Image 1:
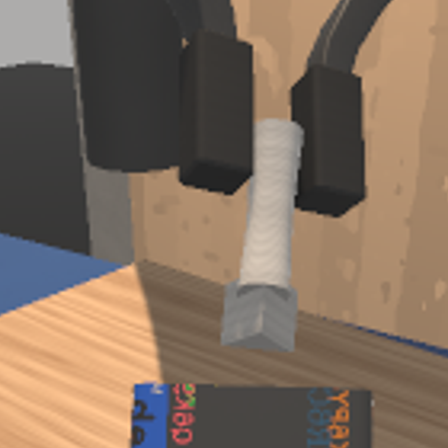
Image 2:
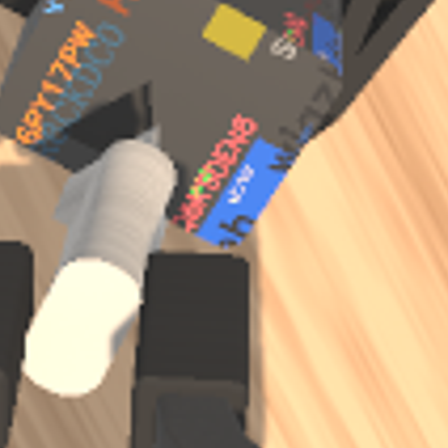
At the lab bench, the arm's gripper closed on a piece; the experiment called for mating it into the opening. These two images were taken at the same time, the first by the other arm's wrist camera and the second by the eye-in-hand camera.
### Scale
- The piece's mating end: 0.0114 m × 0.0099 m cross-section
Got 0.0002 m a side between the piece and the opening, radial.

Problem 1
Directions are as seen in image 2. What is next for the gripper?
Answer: Swing the piece's tail end 3.2 degrees right, pivoting on its tip. Roll it 3.0 degrees clockwise, as seen from its tail end. Shift the piece 2.1 mm left. Then slide it straight in.
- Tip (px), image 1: (258, 343)
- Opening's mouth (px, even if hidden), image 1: (268, 412)
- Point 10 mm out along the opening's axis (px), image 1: (270, 348)
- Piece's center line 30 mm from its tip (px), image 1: (274, 157)
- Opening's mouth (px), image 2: (120, 131)
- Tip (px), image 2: (131, 174)
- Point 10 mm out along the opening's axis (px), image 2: (111, 173)
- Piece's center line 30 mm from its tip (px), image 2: (83, 316)
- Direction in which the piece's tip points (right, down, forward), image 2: [0.08, -0.50, 0.86]
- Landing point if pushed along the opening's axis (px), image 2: (140, 131)
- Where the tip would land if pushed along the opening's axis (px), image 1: (256, 411)
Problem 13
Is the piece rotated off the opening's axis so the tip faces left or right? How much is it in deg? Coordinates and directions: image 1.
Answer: Left, 3.4 degrees
